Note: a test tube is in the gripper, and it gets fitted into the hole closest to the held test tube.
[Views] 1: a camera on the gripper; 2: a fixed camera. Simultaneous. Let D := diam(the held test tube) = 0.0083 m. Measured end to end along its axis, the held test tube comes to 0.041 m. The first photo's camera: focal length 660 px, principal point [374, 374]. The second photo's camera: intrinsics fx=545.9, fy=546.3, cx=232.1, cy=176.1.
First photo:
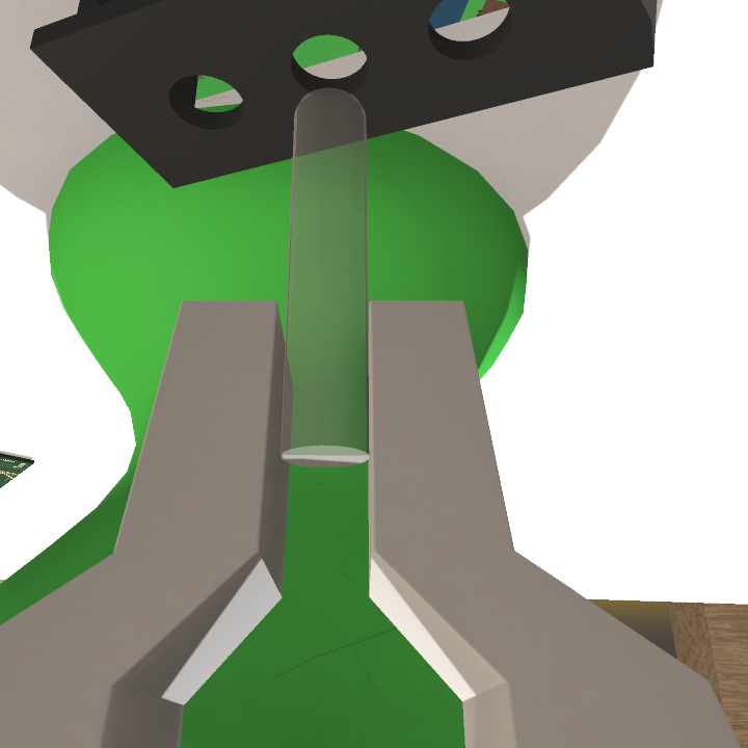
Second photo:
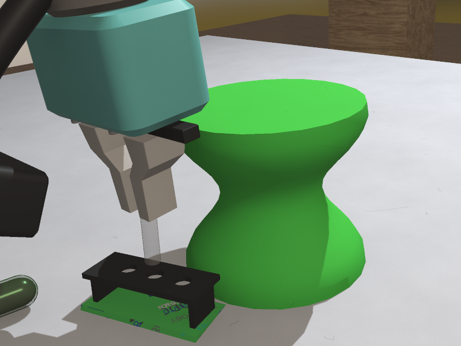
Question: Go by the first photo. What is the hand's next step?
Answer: It's lined up and straight, so slide it straight in.
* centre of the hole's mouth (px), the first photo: [329, 67]
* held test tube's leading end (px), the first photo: [330, 112]
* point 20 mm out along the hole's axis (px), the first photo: [327, 207]
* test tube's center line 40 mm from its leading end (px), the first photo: [325, 446]
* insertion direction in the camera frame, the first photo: [-0.01, -0.93, 0.36]
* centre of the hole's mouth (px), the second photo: [154, 274]
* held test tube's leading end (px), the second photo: [153, 262]
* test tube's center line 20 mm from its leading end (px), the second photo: [149, 226]
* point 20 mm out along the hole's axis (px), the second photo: [151, 239]
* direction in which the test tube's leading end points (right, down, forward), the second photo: [0.04, 0.95, 0.32]
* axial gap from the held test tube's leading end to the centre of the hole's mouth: 7 mm
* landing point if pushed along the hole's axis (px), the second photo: [154, 274]
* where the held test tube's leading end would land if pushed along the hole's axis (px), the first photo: [331, 66]
